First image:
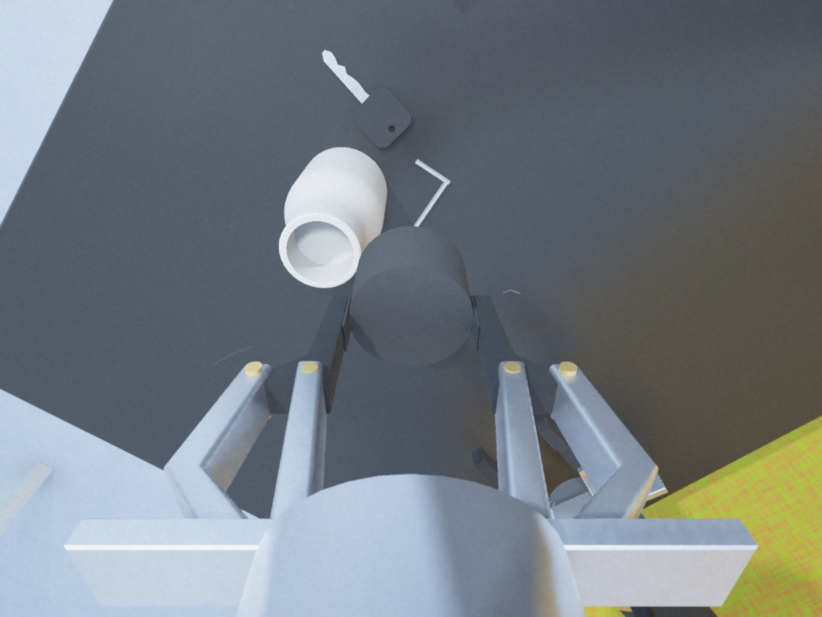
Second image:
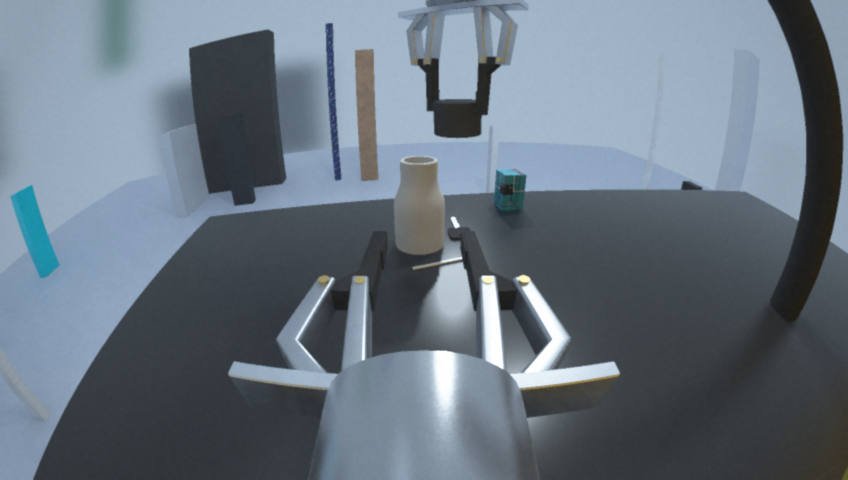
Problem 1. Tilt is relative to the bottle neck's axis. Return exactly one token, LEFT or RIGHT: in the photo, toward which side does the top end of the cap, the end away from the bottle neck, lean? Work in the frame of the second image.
LEFT
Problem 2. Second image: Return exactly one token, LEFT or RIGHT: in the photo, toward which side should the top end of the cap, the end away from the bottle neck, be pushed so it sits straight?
RIGHT
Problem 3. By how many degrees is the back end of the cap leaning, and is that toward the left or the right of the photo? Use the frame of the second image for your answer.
2.2°, toward the left.
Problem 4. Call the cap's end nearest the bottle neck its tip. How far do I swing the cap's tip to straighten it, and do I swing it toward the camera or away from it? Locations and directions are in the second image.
3.2°, toward the camera
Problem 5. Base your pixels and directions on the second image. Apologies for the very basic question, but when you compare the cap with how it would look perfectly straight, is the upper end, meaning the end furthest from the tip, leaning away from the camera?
No
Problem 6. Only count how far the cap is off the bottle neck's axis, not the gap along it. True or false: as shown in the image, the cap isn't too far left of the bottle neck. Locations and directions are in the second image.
True
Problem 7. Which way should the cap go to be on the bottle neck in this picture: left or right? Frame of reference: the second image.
left
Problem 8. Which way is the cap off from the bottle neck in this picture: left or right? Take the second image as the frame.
right
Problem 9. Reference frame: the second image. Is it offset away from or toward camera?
Toward
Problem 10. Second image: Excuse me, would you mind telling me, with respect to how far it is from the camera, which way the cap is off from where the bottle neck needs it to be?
Too near the camera
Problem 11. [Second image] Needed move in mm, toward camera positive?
-20.2 mm
